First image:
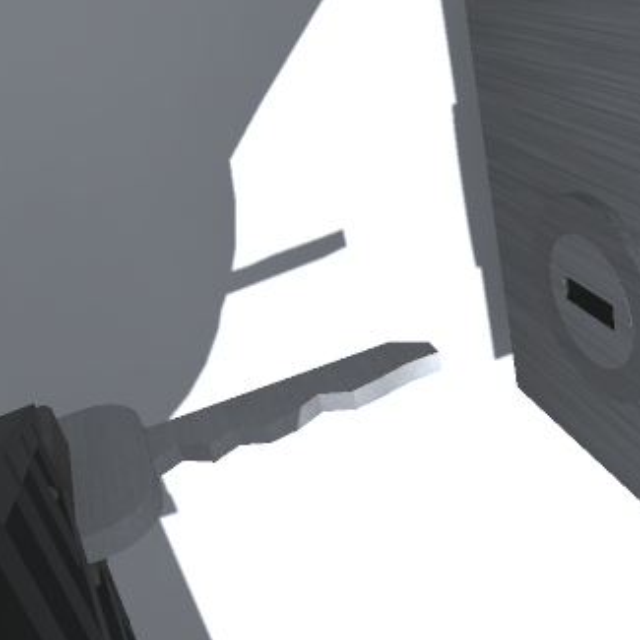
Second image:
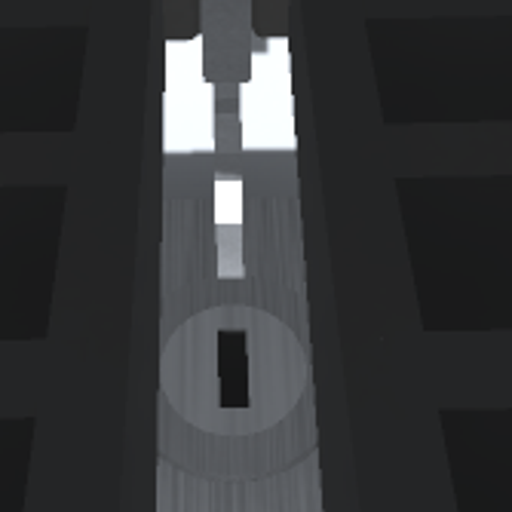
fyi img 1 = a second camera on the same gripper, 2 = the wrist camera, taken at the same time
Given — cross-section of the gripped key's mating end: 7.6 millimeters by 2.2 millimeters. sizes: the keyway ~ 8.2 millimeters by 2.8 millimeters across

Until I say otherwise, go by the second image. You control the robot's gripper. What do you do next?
It's lined up and straight, so slide it straight in.
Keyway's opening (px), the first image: (588, 301)
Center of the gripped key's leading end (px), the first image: (435, 356)
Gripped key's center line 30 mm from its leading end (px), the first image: (146, 457)
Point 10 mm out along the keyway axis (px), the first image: (480, 340)
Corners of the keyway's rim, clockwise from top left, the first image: (564, 274), (613, 305), (615, 331), (566, 298)
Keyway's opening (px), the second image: (233, 367)
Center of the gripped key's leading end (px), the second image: (230, 266)
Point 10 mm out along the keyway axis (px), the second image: (231, 297)
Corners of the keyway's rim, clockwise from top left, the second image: (217, 329), (246, 329), (249, 407), (218, 408)
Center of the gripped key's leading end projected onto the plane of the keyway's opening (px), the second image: (233, 367)
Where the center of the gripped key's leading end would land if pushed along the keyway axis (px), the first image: (588, 301)
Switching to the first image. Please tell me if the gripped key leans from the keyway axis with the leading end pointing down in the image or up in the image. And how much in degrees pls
0 degrees
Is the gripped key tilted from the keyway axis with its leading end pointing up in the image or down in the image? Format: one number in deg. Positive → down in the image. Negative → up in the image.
0
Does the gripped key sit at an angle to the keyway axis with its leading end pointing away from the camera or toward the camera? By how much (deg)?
0 degrees
